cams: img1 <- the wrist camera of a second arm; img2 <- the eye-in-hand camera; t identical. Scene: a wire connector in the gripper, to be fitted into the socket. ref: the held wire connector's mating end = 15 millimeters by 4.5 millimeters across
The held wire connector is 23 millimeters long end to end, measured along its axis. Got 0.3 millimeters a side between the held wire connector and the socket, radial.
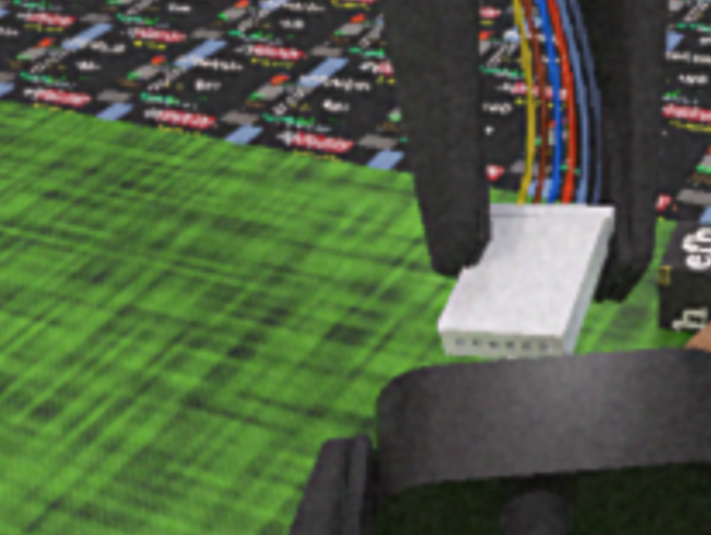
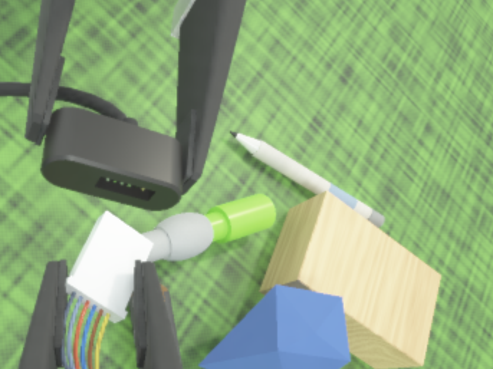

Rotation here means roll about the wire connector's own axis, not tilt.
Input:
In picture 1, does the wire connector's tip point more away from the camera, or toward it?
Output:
Toward
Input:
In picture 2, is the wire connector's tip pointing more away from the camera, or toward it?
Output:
Away
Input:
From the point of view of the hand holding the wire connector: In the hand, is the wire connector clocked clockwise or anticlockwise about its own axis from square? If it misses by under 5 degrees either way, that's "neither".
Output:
Clockwise
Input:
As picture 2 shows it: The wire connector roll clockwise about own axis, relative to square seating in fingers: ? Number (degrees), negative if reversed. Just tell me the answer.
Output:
29.3
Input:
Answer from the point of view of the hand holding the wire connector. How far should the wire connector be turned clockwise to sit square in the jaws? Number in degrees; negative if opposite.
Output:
-29.3
